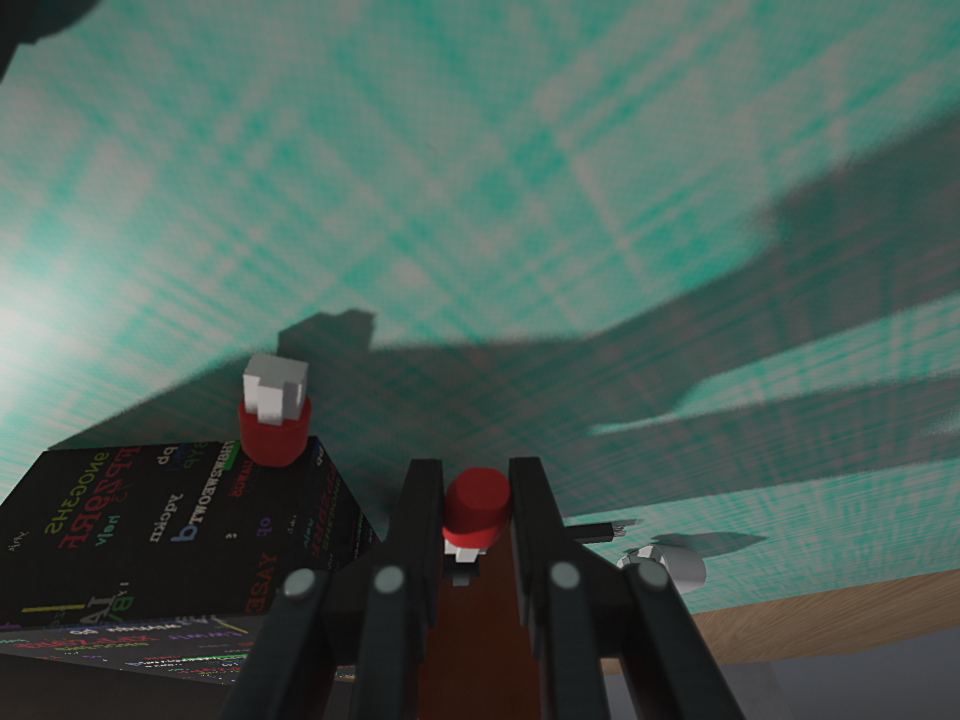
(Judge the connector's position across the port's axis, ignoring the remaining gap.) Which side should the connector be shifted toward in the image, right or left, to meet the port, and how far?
Left, 1.0 mm
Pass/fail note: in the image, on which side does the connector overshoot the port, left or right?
Right
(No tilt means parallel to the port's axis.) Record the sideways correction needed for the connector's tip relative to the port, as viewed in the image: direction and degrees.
Right, 6°
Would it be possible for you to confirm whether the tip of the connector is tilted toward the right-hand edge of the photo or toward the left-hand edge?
It is tilted toward the left-hand edge.
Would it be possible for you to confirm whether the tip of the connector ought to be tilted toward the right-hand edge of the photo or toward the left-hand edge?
It ought to be tilted toward the right-hand edge.
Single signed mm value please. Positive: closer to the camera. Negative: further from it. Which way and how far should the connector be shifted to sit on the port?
1.9
